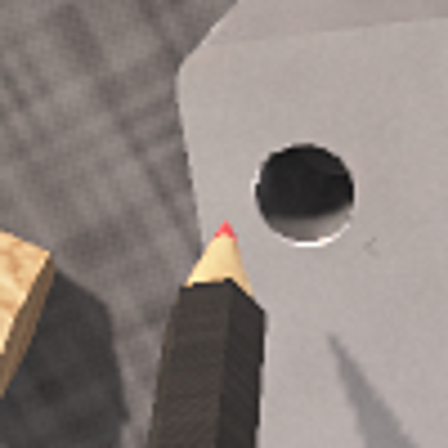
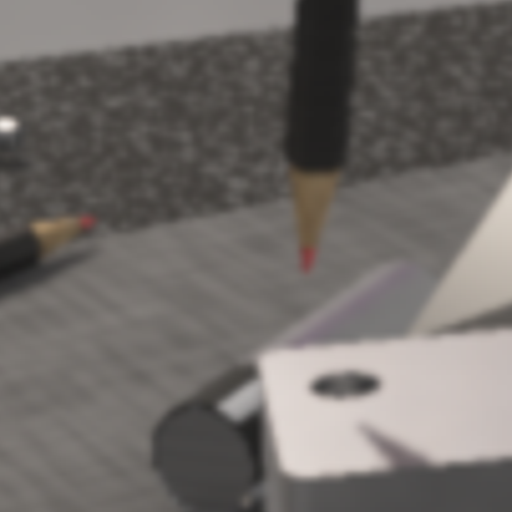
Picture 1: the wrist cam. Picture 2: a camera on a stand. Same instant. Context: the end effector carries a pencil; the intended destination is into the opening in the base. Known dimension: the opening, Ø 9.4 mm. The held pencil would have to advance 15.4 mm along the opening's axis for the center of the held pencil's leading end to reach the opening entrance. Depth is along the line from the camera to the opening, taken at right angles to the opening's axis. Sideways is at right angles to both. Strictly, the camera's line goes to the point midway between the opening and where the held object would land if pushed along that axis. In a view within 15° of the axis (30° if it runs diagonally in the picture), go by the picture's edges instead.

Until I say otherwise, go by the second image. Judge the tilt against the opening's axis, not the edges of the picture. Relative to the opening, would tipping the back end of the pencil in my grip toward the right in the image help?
No
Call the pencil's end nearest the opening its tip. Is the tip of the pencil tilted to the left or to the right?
The tip is tilted to the left.
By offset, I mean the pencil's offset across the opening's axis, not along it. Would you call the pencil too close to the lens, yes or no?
No
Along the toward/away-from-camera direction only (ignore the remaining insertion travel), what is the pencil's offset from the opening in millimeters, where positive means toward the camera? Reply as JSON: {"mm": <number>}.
{"mm": -1.8}
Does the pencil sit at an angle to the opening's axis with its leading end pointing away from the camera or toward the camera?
away
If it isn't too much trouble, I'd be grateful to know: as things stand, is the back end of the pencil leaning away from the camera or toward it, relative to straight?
Toward
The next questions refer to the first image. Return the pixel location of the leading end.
(226, 226)
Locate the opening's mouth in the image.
(304, 195)
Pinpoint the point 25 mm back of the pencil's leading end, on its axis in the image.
(209, 377)
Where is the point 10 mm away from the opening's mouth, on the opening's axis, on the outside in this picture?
(288, 227)
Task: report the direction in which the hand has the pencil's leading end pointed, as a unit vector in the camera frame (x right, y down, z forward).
[0.02, -0.59, 0.81]
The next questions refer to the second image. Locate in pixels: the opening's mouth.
(345, 385)
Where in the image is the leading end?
(306, 271)
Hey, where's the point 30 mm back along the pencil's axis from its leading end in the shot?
(322, 65)
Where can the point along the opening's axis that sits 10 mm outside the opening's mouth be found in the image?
(342, 313)
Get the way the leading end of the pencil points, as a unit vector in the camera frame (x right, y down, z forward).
[-0.11, 0.92, 0.37]
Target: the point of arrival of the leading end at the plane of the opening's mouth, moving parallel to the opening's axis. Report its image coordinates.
(311, 382)
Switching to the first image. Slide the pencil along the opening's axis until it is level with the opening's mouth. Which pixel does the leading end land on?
(256, 177)
